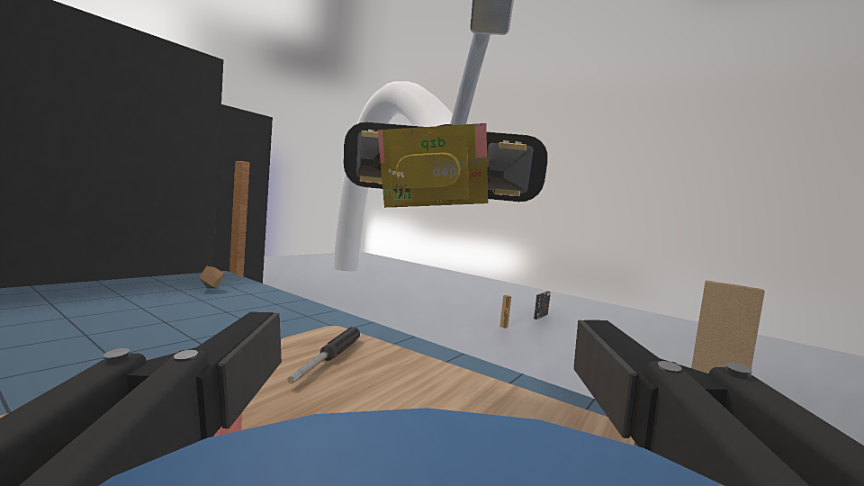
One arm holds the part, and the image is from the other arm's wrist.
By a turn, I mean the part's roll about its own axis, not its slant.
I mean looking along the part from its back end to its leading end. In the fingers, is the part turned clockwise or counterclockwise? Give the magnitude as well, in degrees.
8° clockwise
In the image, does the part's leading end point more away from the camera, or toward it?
Toward
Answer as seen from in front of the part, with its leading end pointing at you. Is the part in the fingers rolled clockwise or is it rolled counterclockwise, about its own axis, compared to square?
Counterclockwise
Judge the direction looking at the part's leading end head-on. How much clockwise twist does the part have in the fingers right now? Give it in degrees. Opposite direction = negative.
-8
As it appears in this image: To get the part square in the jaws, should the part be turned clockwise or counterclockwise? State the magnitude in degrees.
8° clockwise
